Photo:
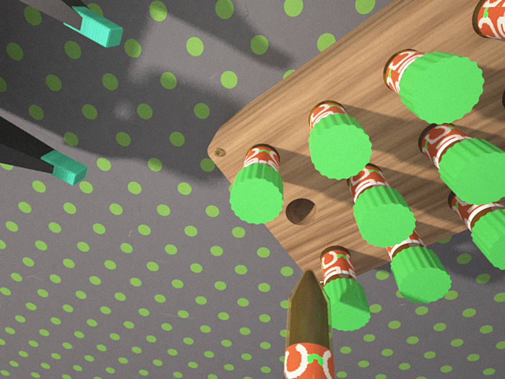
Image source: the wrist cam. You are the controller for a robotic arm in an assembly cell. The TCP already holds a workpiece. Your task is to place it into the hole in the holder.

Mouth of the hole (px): (301, 212)
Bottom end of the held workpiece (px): (309, 271)
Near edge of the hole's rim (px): (300, 198)
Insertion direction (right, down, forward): [0.09, -0.48, 0.88]
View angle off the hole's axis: 32°
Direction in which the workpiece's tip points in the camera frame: [0.14, -0.60, 0.78]
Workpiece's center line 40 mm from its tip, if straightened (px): (317, 357)
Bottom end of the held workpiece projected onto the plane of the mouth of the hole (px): (304, 220)

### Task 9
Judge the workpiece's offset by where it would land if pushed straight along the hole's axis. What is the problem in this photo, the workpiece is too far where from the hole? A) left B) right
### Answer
B

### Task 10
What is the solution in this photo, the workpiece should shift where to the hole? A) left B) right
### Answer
A

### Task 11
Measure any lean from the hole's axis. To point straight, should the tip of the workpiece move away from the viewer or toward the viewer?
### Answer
away

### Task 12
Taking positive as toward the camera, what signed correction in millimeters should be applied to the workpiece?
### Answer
+5.4 mm

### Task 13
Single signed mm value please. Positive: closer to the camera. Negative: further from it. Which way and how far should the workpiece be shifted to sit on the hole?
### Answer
5.4
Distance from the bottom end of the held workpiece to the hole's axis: 0.55 cm
